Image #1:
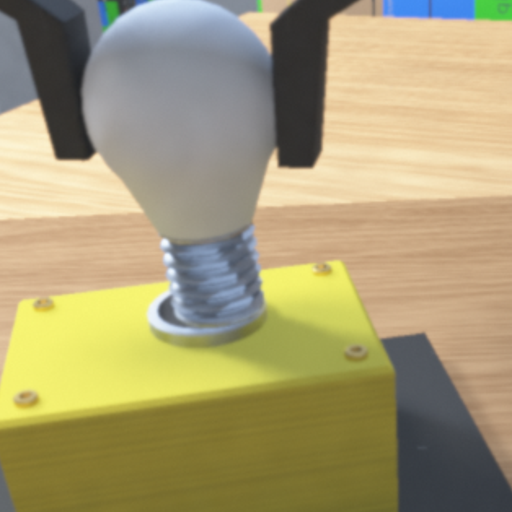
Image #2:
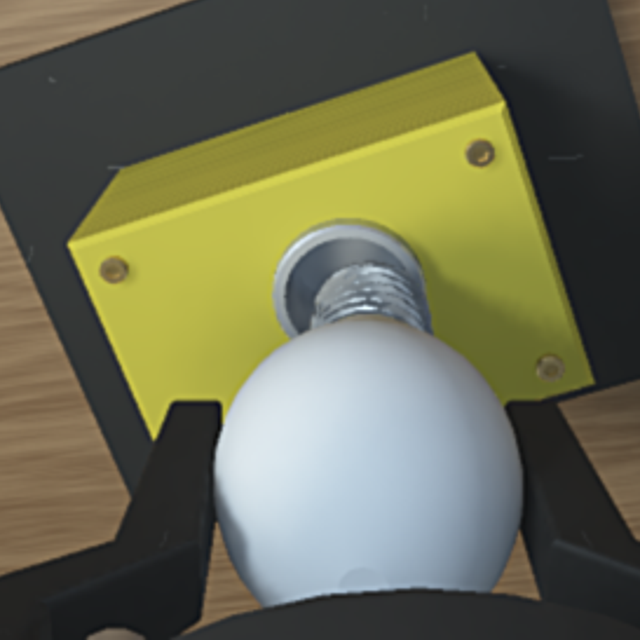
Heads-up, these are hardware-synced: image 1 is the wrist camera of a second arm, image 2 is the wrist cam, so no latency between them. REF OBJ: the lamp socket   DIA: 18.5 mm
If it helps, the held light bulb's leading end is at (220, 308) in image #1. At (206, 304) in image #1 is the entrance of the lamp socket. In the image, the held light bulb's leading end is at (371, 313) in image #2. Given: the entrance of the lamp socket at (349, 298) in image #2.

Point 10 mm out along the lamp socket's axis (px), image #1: (199, 255)
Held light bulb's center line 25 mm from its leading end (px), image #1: (197, 175)
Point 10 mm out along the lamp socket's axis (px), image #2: (349, 332)
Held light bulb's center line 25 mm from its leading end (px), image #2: (368, 413)
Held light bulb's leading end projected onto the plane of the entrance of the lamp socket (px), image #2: (371, 312)
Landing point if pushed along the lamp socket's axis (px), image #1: (220, 310)

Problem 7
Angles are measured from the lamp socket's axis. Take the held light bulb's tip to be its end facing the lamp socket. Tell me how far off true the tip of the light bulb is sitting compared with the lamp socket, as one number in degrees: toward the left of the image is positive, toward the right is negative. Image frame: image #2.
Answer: -2°

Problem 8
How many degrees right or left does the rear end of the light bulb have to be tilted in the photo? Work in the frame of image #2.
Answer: 2° right.

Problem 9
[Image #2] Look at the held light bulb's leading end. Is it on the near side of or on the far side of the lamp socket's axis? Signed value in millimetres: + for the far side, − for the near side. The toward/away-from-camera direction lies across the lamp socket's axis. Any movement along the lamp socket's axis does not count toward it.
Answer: 2.3

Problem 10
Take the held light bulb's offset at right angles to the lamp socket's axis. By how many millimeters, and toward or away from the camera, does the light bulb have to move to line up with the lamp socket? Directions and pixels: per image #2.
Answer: 2.3 mm toward the camera.

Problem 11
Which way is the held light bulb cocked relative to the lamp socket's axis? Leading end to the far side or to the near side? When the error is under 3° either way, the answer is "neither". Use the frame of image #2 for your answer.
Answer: neither

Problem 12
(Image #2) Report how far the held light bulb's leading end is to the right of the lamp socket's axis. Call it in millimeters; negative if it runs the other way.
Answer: 3.1
